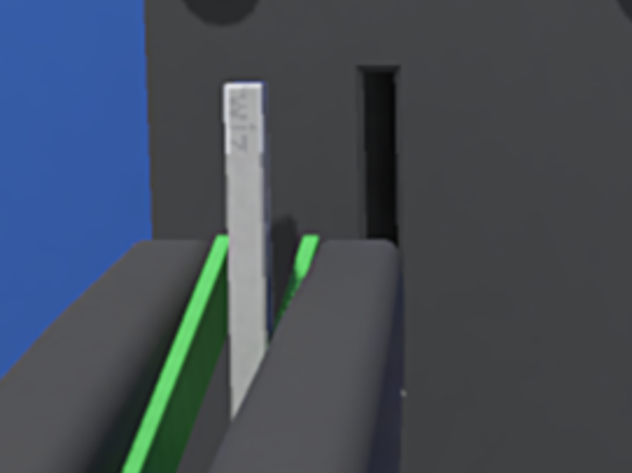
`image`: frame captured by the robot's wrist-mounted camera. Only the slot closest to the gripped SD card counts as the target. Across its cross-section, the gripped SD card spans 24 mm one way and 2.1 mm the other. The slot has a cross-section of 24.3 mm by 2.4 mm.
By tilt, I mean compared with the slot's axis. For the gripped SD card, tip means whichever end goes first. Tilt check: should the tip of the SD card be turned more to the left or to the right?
right

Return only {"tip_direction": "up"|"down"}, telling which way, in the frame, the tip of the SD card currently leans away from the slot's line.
{"tip_direction": "down"}

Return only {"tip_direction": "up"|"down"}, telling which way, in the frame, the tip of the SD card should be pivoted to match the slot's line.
{"tip_direction": "up"}

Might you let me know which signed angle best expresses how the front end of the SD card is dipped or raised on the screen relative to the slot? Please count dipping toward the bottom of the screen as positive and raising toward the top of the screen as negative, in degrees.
+8°

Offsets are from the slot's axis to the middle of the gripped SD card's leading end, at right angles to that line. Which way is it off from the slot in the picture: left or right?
Left

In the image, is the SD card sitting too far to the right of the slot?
No

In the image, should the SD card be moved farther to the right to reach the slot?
Yes
